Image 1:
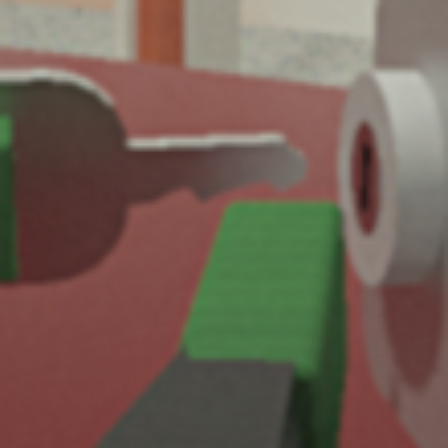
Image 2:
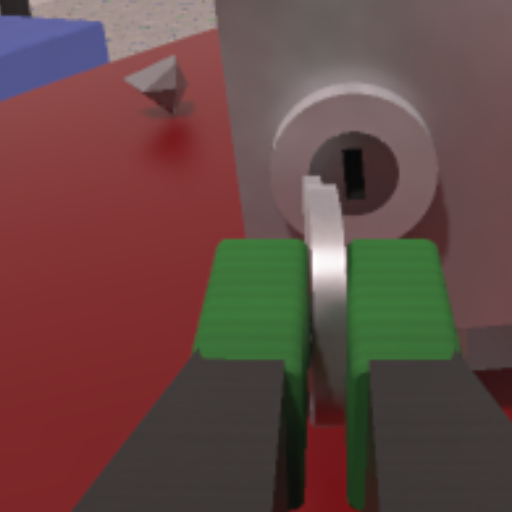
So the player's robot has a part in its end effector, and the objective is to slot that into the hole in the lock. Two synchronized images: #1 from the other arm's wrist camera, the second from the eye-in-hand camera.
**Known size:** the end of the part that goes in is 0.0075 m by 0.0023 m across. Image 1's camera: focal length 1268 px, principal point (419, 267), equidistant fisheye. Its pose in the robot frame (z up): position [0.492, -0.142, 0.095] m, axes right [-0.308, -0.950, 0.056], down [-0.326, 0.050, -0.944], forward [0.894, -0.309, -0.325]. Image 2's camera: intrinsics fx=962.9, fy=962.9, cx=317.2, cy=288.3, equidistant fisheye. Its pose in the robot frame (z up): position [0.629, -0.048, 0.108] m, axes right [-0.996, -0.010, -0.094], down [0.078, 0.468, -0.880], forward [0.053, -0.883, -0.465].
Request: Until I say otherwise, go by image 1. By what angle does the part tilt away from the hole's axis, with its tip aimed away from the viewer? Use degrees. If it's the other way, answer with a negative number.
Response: +3
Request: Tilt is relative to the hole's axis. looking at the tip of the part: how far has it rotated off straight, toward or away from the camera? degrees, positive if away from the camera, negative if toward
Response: +3°
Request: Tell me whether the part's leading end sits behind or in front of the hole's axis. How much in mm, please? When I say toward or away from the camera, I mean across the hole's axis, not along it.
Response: Behind, 6 mm
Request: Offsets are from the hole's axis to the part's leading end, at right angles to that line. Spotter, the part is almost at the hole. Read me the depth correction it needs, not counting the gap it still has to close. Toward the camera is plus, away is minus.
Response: +6 mm
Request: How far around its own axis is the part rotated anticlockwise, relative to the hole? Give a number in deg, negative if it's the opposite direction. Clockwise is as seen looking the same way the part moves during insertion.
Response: -5
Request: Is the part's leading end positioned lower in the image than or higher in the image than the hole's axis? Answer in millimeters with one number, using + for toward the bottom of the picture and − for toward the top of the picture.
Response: -2
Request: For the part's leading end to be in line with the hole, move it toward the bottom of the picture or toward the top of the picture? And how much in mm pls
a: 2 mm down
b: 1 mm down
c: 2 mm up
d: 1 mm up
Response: a
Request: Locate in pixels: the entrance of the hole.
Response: (365, 178)
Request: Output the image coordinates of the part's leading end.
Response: (303, 166)
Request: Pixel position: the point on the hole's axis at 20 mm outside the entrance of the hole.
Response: (196, 184)
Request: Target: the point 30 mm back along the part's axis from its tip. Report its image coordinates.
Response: (54, 178)
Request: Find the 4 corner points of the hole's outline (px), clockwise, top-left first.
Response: (363, 141), (370, 147), (367, 215), (360, 208)
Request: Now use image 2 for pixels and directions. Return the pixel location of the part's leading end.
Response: (311, 193)
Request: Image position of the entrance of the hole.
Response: (353, 174)
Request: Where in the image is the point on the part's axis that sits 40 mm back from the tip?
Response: (326, 332)
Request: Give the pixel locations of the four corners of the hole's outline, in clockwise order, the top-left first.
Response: (341, 149), (361, 147), (365, 198), (346, 200)
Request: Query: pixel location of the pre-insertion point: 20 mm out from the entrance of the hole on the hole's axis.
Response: (357, 229)
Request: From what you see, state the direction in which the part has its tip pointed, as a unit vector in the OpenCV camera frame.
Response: [-0.05, -0.46, 0.89]
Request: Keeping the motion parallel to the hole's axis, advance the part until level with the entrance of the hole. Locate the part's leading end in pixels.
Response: (311, 177)
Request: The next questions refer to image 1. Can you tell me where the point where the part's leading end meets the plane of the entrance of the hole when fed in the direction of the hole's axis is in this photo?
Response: (351, 164)
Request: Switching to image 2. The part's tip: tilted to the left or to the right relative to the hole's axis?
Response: Left
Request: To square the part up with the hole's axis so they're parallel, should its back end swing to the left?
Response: Yes
